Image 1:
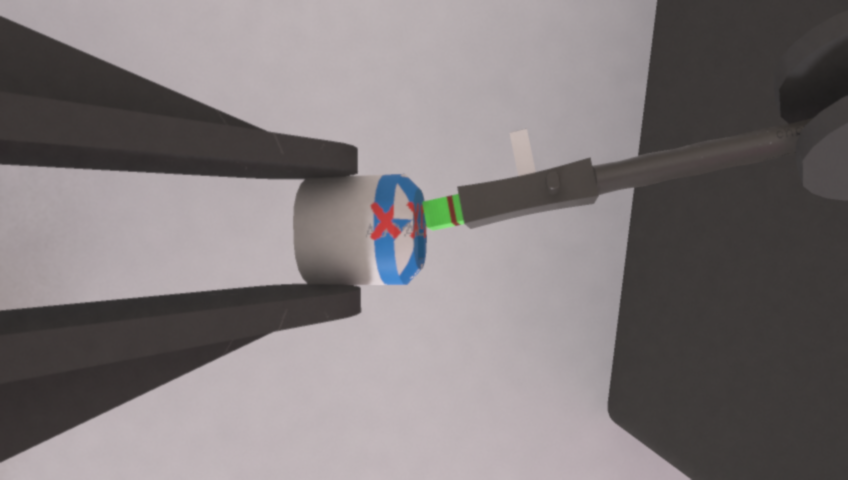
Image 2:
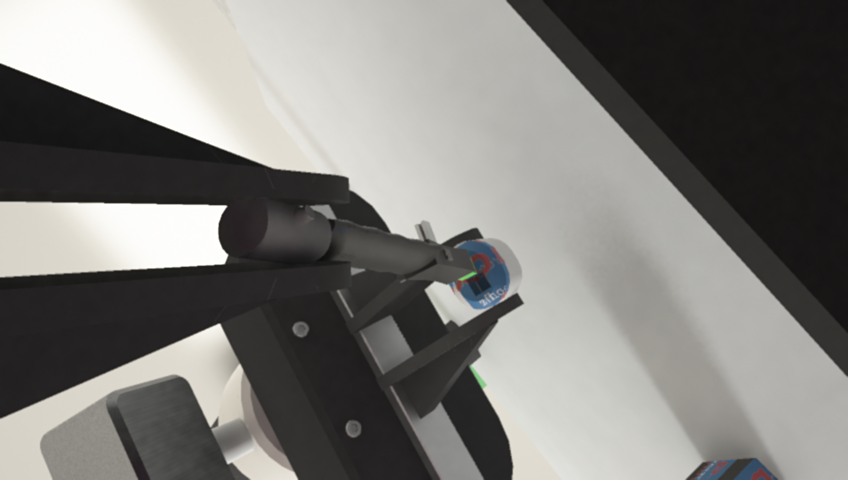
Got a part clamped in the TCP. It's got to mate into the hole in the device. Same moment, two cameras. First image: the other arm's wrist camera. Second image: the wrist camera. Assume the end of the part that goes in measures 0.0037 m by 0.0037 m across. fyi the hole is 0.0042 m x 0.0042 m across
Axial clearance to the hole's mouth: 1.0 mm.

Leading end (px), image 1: x=427, y=216
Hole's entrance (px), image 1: x=421, y=244
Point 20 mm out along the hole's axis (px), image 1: x=568, y=242
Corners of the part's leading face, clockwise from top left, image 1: x=422, y=201, x=427, y=205, x=432, y=230, x=426, y=228
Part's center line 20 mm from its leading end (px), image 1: x=572, y=185
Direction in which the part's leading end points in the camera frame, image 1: [-0.96, 0.20, 0.19]
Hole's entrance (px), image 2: x=478, y=283
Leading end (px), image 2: x=466, y=269
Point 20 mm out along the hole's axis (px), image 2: x=444, y=295
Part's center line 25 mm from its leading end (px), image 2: x=410, y=258
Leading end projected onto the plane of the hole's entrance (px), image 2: x=468, y=268
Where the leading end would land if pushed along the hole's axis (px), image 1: x=420, y=216

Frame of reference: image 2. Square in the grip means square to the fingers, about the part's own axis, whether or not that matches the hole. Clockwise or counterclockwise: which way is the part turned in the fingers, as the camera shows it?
counterclockwise

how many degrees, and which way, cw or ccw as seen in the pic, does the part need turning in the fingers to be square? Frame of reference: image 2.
26° cw

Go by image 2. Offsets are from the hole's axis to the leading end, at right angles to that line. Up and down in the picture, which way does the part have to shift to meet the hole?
Down

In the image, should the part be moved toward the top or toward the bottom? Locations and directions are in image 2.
Bottom

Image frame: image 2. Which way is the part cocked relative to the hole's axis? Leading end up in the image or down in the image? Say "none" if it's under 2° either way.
Down

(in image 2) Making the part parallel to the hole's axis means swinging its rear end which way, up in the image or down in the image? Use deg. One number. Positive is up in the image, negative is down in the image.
-10

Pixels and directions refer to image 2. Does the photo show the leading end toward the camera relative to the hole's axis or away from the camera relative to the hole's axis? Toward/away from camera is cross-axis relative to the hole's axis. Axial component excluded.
Away

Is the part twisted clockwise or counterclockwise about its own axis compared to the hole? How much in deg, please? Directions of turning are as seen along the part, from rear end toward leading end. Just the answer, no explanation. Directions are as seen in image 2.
Clockwise, 6°

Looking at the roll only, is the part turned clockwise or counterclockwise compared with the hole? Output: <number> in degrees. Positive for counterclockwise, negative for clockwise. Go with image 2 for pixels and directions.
-6

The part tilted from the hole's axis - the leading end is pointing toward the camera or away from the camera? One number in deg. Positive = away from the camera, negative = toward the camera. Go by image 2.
-1
